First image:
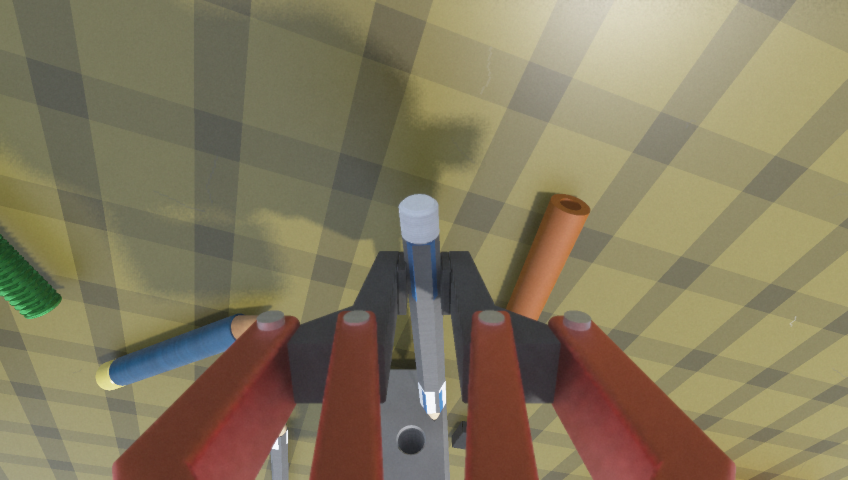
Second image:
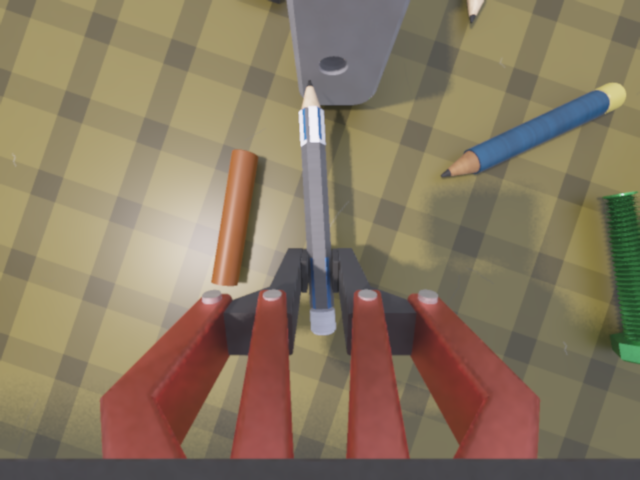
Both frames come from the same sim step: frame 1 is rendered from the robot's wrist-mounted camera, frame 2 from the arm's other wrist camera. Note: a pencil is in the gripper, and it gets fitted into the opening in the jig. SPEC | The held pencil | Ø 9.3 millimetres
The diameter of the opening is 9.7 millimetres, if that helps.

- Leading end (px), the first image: x=434, y=420
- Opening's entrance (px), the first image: x=411, y=439
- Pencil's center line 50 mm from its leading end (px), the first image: x=428, y=332
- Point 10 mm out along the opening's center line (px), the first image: x=410, y=425
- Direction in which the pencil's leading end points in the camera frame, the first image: [0.06, 0.80, 0.60]
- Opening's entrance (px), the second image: x=333, y=66
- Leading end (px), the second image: x=309, y=80
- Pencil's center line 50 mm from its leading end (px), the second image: x=316, y=210
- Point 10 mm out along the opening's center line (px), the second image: x=333, y=93
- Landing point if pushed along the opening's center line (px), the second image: x=309, y=76
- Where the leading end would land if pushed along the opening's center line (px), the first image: x=434, y=422
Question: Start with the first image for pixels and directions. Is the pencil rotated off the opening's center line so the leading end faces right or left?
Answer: Right
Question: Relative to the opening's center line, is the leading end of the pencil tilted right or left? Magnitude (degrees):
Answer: Right, 3°
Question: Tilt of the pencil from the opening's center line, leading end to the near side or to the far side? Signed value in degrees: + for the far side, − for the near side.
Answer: 0
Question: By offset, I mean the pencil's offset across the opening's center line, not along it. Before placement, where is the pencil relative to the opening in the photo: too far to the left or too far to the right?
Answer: It's too far to the right.
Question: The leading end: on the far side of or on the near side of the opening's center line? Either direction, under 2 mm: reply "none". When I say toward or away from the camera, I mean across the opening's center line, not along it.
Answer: Far side
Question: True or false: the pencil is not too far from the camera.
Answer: False
